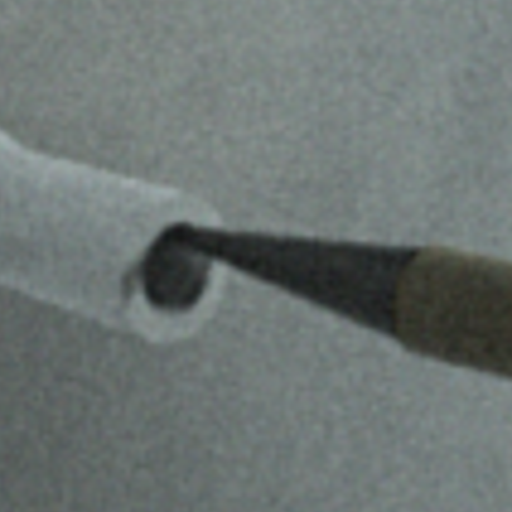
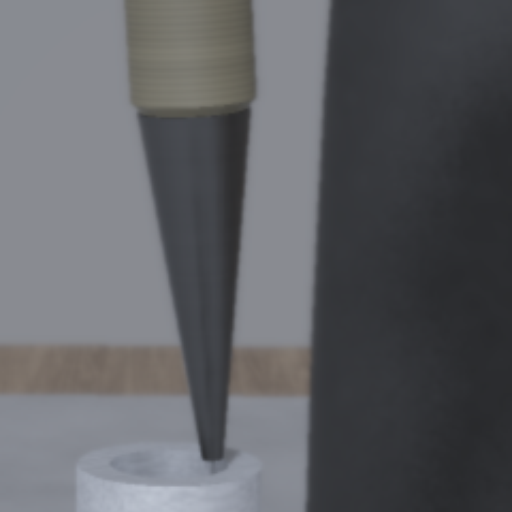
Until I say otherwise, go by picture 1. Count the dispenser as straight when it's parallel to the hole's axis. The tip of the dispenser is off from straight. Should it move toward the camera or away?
away
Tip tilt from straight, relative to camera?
4.2° toward the camera.
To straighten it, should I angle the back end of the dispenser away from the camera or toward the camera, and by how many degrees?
Toward the camera, 4.2 degrees
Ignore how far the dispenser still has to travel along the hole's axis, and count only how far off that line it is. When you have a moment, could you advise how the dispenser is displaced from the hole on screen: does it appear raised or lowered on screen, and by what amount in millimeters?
Raised, 4.2 mm
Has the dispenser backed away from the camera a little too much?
No
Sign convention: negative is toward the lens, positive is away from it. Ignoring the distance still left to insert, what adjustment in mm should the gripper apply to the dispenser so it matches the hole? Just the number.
2.7
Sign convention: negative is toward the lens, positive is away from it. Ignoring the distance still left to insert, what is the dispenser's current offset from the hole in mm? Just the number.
-2.7
